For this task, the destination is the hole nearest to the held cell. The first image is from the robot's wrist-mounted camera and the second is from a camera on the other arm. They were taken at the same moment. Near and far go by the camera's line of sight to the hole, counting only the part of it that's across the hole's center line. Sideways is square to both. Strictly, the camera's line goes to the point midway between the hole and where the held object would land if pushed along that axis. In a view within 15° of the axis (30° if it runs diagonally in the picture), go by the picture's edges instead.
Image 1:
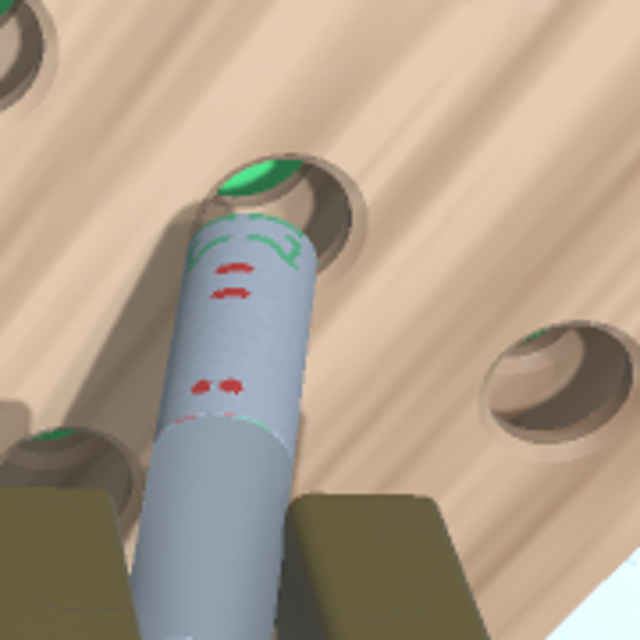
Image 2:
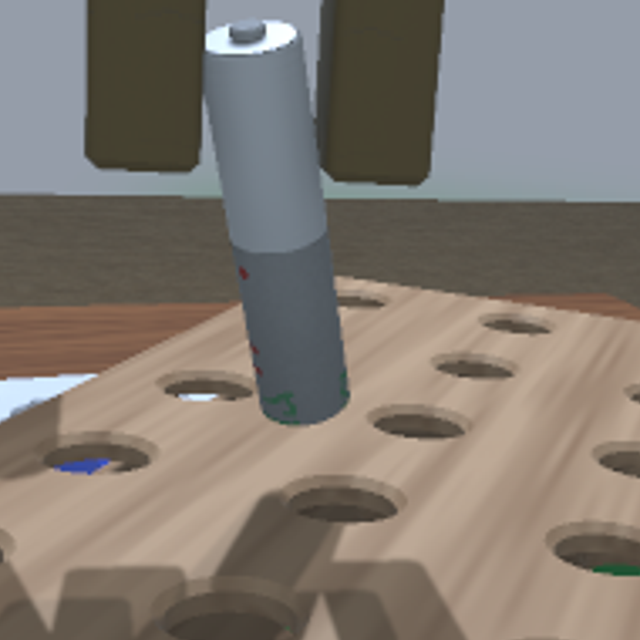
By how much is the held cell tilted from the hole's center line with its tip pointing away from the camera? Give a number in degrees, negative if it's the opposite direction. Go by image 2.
17
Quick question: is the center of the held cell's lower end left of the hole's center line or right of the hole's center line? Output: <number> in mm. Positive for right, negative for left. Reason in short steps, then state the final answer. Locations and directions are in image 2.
Tip at [305, 402], hole at [343, 497]
Gap along the axis ≈ 10.6 mm
Pushed straight in, it lands at [300, 486]
Its miss has a component of 43.5 px left
Scale that way ≈ 8.48 px/mm
Offset = 43.5 / 8.48 = 5.1 mm
So: -5.1
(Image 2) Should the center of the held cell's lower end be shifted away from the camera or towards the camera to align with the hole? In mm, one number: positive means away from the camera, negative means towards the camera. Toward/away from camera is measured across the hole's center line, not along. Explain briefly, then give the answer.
Image 2: tip at [305, 402], hole at [343, 497]
Image 1: tip at [251, 257], hole at [278, 232]
Let g be the gap along the axis, d the offset away from image 2's camera, and s the offset to the right in image 2
s ≈ -5.1 mm
In image 2 it looks 10.8 mm out along the axis: 0.93 g + 0.37 d + 0.01 s = 10.8
In image 1 it looks 1.2 mm out along the axis: 0.52 g - 0.7 d + 0.49 s = 1.2
Solving: g = 10.6 mm, d = 2.6 mm
So: -2.6
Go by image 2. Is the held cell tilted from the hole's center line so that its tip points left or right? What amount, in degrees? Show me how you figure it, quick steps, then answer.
Tip at [305, 402]
30 mm back along its center line: [268, 167]
If it were straight, that would be at [321, 145]
The difference has a component of 48.6 px left
At about 9.37 px/mm, that's 48.6 / 9.37 = 5.2 mm
Its back end leans asin(5.2 / 30) = 10° that way, so its tip points right
So: Right, 10°
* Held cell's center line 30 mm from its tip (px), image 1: [210, 537]
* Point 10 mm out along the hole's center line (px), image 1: [300, 292]
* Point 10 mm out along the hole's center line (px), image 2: [349, 417]
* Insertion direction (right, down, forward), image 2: [-0.09, 0.95, 0.29]
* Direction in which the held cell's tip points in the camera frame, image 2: [0.06, 0.83, 0.56]
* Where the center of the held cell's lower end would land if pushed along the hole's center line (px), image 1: [231, 195]
